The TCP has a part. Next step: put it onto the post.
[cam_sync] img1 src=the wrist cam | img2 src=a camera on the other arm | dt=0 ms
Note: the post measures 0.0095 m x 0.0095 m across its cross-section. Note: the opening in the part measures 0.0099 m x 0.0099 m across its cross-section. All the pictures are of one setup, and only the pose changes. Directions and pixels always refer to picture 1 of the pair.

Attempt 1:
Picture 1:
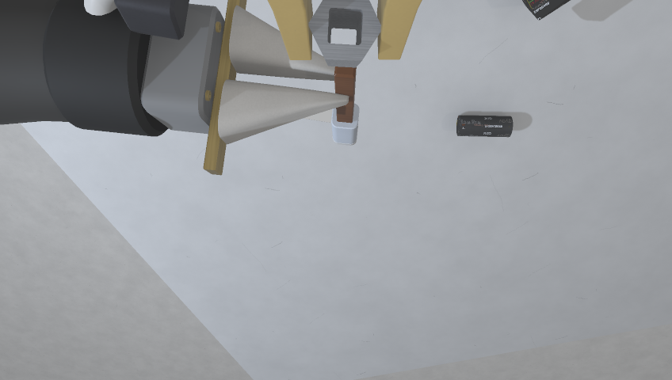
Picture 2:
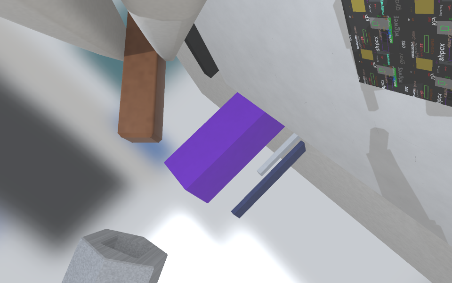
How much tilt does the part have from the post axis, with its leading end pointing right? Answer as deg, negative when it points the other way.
-1

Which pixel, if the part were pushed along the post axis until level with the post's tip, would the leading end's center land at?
[343, 69]

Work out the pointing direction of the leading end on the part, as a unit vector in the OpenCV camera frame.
[0.00, -0.21, 0.98]

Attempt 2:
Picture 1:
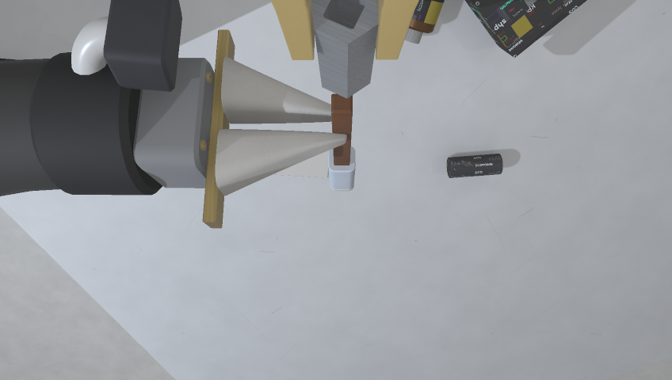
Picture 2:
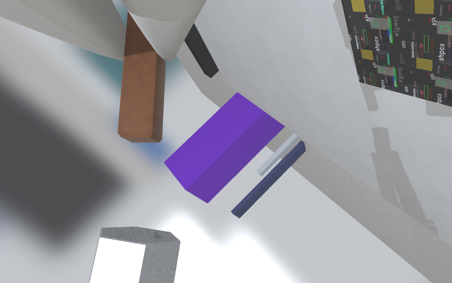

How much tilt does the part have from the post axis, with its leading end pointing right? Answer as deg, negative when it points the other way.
0

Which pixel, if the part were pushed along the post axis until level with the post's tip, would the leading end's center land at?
[344, 100]

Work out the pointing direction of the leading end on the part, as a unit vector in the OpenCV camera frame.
[0.02, 0.14, 0.99]

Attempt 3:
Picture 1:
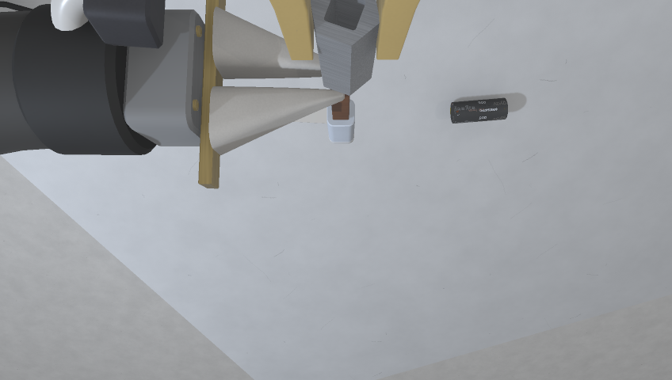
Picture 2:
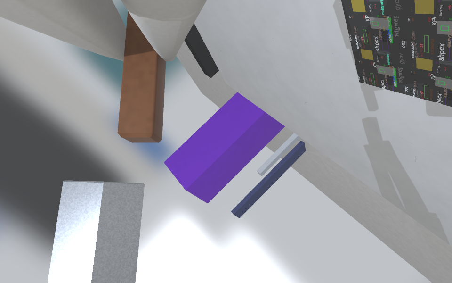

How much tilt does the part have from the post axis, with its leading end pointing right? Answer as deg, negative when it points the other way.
0

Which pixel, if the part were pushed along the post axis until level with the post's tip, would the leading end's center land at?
[345, 80]

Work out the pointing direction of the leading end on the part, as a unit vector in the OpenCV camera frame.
[0.02, 0.10, 0.99]
